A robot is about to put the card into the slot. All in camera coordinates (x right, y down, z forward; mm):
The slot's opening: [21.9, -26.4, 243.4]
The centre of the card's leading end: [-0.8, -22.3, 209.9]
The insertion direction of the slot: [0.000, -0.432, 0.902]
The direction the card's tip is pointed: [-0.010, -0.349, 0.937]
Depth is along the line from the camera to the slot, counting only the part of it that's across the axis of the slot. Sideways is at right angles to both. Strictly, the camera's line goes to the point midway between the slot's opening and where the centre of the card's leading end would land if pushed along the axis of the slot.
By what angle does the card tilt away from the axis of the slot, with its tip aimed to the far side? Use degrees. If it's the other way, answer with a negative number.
5.1

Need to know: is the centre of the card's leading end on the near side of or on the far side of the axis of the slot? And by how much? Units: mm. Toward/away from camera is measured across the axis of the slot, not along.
Near side, 14 mm

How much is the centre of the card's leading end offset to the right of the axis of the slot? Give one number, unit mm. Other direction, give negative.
-21

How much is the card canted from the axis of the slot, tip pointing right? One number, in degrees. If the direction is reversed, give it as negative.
-1.3
